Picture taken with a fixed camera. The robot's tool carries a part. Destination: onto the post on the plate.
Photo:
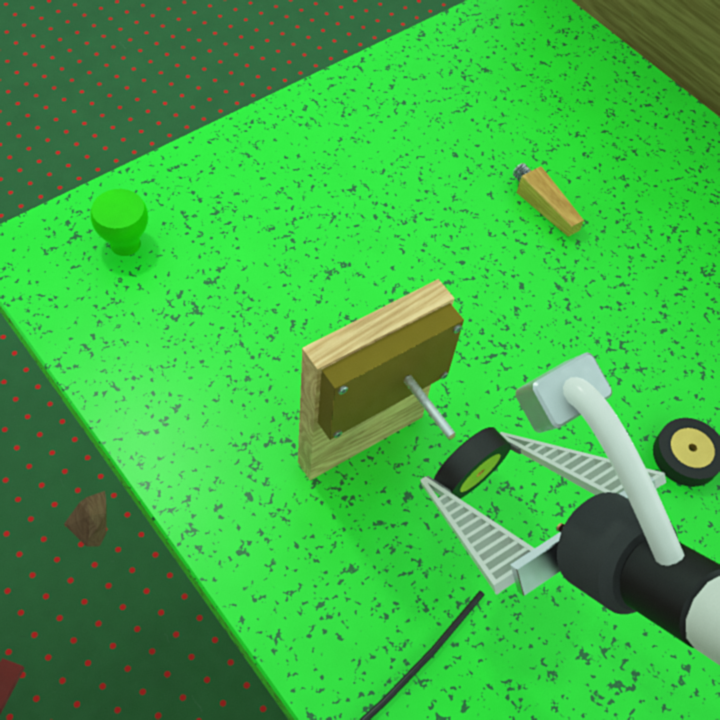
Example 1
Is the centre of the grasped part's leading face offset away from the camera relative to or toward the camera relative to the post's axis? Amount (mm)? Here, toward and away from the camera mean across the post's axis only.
Unclear from this view: somewhere between 1.0 mm away and 11.0 mm away. A closer look or another angle would help.

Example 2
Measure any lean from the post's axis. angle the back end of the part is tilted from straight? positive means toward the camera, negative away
-2.5°

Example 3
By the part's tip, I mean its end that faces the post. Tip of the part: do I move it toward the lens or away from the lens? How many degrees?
Away from the lens, 2.5°

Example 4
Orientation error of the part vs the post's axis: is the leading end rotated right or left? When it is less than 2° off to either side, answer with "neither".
Left

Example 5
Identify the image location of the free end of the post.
(452, 437)

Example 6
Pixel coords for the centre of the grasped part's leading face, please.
(463, 455)

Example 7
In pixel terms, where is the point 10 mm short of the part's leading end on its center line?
(474, 466)

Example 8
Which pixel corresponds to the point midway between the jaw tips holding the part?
(462, 458)

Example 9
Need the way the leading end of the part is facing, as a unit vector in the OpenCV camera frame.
[-0.64, -0.68, 0.37]

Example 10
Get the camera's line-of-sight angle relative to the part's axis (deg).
76.9

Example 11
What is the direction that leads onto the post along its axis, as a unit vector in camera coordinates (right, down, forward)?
[-0.55, -0.73, 0.41]

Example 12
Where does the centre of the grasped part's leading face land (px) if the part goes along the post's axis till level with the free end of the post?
(452, 440)
